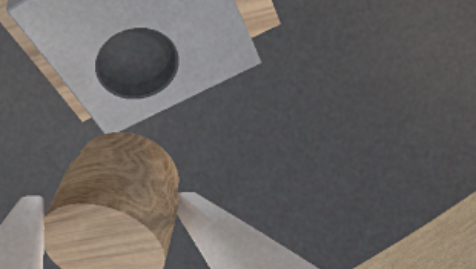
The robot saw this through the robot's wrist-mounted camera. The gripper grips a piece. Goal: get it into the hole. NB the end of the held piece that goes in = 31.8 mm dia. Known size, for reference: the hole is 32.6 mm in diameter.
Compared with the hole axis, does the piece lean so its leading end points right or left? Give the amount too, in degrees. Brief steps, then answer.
Leading end at [128, 171]
30 mm back along its center line: [102, 245]
If it were straight, that would be at [141, 249]
The difference has a component of 36.9 px left
At about 3.72 px/mm, that's 36.9 / 3.72 = 9.9 mm
Its tail end leans asin(9.9 / 30) = 19° that way, so its leading end points right
So: 19° right

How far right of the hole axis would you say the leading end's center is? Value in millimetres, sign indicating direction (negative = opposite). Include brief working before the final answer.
Leading end at [128, 171], hole at [137, 65]
Gap along the axis ≈ 61.8 mm
Pushed straight in, it lands at [108, 63]
Its miss has a component of 27.9 px left
Scale that way ≈ 2.47 px/mm
Offset = 27.9 / 2.47 = 11.3 mm
So: -11.3

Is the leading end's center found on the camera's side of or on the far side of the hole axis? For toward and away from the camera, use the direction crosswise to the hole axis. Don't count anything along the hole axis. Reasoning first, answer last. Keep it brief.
Leading end at [128, 171], hole at [137, 65]
Gap along the axis ≈ 61.8 mm
Pushed straight in, it lands at [108, 63]
Its miss has a component of 7.8 px towards the camera
Scale that way ≈ 2.08 px/mm
Offset = 7.8 / 2.08 = 3.8 mm
So: Camera's side
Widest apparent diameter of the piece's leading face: 97 px
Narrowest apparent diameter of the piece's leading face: 70 px
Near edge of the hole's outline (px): [129, 31]
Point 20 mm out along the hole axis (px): [145, 93]
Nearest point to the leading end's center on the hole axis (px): [165, 172]
